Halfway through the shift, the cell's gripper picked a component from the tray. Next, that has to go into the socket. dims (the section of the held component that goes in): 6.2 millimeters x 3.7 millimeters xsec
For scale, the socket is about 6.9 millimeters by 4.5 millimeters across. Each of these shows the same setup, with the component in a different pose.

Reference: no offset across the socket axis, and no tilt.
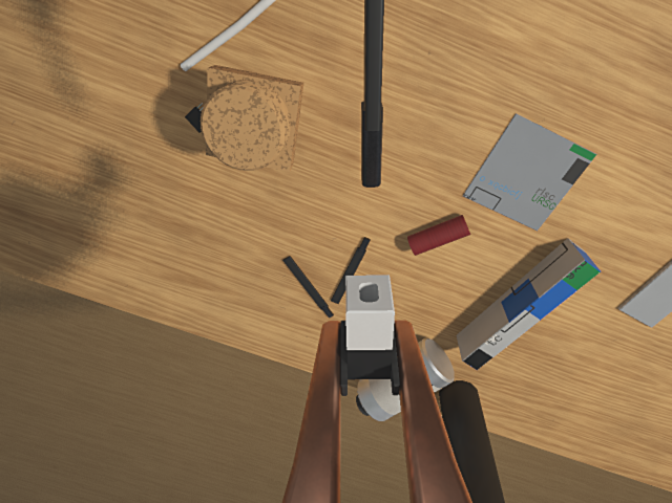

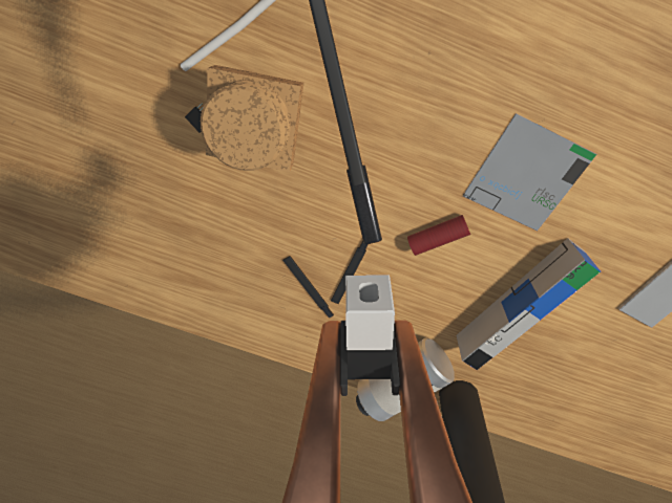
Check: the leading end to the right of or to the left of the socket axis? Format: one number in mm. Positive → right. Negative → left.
0.6

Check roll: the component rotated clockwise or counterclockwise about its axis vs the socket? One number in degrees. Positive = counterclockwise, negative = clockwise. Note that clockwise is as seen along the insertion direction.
1
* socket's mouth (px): (368, 292)
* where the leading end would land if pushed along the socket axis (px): (371, 310)
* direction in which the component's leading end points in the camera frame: [0.24, 0.95, 0.21]
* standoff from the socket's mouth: 19.3 mm

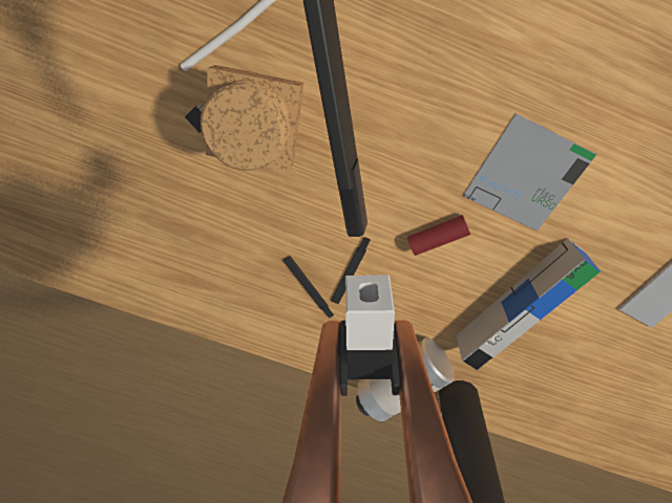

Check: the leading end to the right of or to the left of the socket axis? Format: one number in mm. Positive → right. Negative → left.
-2.6

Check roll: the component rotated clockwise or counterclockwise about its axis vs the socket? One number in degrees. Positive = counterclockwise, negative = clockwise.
-13
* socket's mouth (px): (368, 292)
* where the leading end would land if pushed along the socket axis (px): (357, 295)
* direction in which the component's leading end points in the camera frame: [0.17, 0.80, 0.57]
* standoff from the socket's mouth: 18.8 mm
